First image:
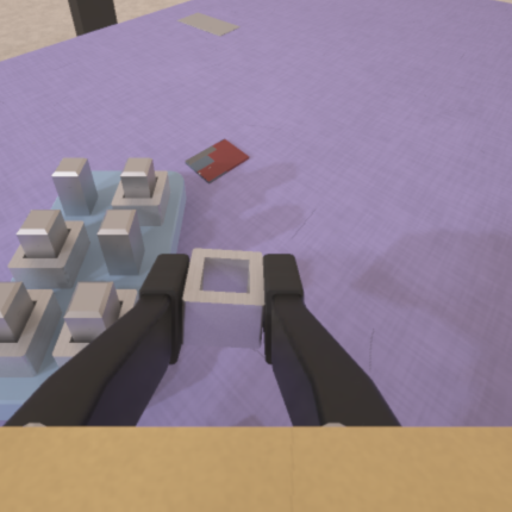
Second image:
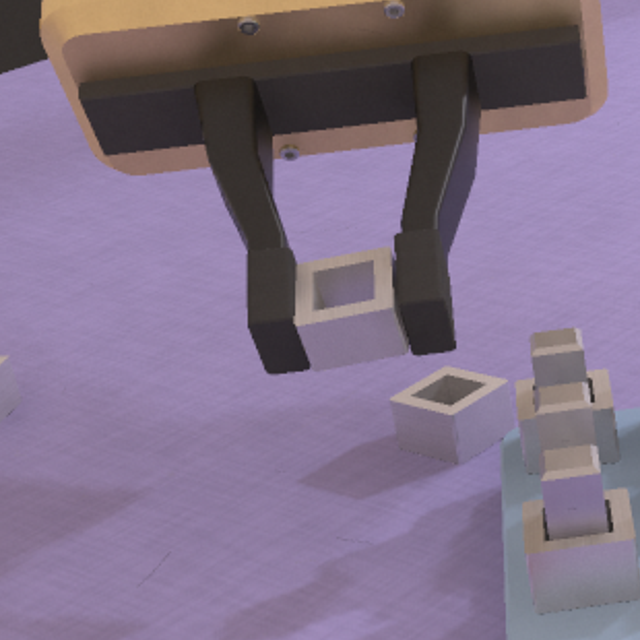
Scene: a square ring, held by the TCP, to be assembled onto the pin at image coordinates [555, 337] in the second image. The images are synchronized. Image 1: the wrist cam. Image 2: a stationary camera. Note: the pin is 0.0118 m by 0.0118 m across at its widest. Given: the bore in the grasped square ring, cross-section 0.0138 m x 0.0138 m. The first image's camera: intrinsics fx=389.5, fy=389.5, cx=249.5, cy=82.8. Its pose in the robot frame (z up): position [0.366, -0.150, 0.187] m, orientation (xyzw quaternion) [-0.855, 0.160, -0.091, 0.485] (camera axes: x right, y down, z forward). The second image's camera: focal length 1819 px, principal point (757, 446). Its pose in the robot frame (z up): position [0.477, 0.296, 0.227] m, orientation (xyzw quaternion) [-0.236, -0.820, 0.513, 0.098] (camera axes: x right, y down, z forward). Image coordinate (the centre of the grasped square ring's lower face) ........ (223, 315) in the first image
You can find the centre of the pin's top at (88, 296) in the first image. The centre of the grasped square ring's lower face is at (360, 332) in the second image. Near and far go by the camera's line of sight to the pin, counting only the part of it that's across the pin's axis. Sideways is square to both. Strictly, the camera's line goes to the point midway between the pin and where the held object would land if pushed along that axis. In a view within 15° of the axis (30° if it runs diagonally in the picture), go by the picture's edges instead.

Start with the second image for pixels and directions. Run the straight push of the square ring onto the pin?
Not yet. Tilt the square ring's tail end 6 degrees right and 18 degrees away from the camera, pivoting on its leading end. Shift the square ring 43.1 mm right and 11.2 mm toward the camera. Then slide it straight on.
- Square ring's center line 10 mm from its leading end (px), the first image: (225, 286)
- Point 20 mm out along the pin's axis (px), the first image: (74, 257)
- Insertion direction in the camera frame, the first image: [0.00, 0.86, 0.51]
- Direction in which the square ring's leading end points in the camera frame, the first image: [-0.08, 0.97, 0.22]
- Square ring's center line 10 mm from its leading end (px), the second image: (348, 299)
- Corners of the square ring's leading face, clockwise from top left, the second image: (312, 310), (406, 292), (409, 354), (312, 373)
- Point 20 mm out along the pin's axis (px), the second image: (543, 255)
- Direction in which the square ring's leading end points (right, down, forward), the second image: [0.11, 0.69, 0.71]
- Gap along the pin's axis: 4.2 mm
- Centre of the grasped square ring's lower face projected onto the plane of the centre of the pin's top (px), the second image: (363, 349)
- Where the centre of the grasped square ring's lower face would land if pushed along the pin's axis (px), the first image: (223, 322)
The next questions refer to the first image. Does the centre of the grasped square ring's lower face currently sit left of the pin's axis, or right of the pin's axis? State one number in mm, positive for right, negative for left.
36.8
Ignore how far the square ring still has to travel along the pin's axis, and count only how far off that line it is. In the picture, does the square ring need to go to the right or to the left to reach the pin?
It needs to go to the left.
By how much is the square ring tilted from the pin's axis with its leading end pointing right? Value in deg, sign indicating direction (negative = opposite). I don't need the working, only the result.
-11
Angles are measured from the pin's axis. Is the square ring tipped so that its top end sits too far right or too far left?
right
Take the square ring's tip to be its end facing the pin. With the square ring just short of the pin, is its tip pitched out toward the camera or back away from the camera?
Out toward the camera
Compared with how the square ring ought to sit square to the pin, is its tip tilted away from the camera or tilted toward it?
Toward it
